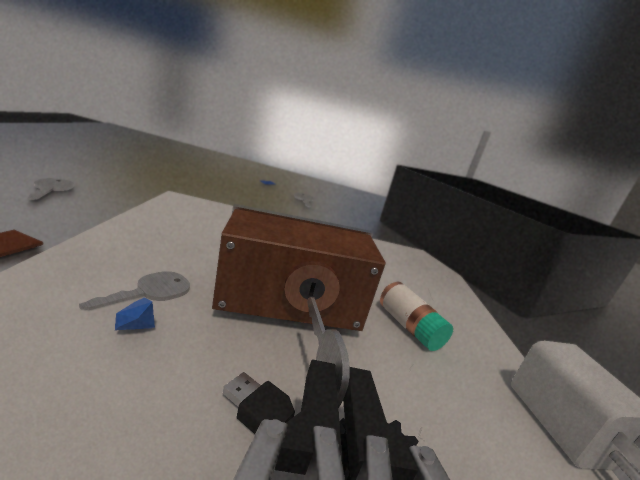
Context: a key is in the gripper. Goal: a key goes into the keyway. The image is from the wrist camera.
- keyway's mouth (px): [312, 289]
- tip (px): [309, 300]
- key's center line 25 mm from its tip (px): [320, 333]
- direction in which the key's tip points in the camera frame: [-0.22, -0.46, 0.86]
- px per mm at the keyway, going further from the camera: 1.6
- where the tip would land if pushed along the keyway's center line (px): [308, 290]
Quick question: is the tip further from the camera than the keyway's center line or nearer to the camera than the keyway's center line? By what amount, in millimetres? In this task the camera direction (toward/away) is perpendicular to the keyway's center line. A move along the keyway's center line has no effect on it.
0.3 mm further
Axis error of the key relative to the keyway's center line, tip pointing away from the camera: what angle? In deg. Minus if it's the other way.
-5
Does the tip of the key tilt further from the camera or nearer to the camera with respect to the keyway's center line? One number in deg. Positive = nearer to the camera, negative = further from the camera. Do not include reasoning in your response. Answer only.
5
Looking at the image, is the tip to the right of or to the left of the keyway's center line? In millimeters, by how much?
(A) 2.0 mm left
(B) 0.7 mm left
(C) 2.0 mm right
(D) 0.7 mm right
A
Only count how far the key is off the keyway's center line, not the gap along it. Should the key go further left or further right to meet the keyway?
right
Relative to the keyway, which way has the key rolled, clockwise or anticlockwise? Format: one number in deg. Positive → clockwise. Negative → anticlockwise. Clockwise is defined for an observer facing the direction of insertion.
1
